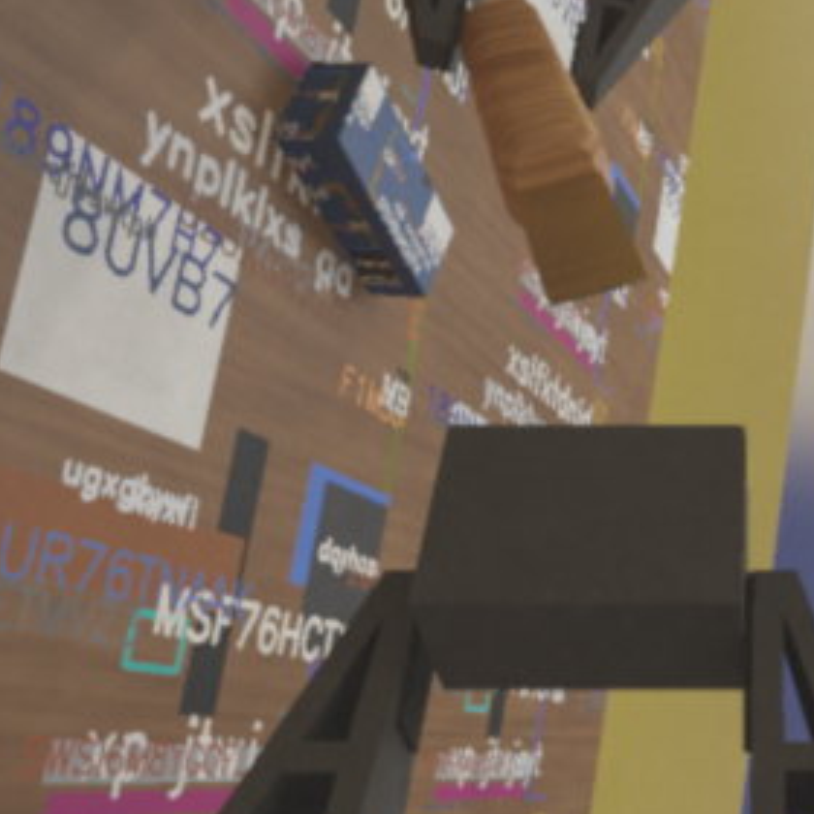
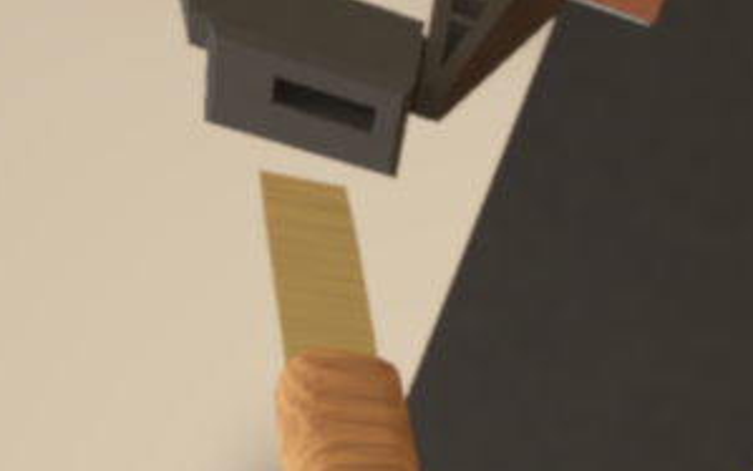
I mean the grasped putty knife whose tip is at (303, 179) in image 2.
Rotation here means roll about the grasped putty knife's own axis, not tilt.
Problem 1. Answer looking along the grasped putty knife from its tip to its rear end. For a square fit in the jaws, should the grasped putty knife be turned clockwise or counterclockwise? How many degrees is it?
25° clockwise

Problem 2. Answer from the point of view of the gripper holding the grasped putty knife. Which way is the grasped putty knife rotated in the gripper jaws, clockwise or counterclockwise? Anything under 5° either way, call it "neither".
clockwise
